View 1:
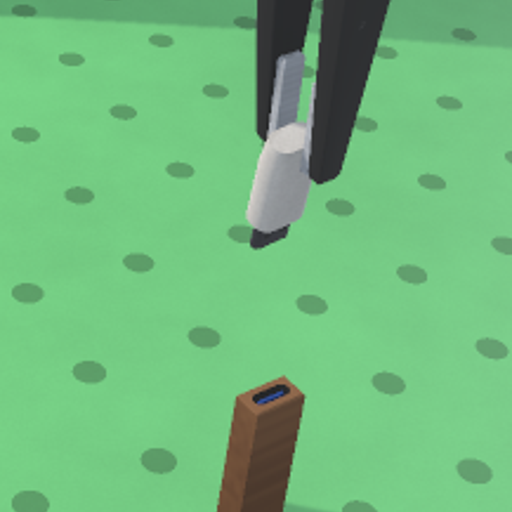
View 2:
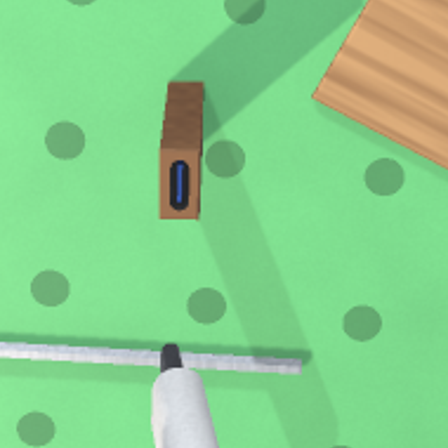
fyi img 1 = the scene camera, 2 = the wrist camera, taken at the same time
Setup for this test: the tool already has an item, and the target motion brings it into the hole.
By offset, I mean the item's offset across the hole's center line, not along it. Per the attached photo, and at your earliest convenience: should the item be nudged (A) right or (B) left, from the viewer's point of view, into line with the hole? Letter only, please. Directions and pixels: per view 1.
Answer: A

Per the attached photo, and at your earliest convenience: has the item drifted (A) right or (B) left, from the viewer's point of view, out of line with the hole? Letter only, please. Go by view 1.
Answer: B

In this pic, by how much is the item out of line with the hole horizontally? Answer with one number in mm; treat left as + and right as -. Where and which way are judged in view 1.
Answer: +5.7 mm

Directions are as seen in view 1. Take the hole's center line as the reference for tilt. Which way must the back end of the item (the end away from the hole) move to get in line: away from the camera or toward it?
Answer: Away from the camera

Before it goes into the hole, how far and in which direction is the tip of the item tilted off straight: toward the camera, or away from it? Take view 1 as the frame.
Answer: 12° away from the camera

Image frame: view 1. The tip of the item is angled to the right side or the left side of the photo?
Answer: It is angled to the left side.

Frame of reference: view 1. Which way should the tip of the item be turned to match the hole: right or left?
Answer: Right

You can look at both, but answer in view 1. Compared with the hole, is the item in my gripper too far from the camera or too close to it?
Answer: It's too close to the camera.
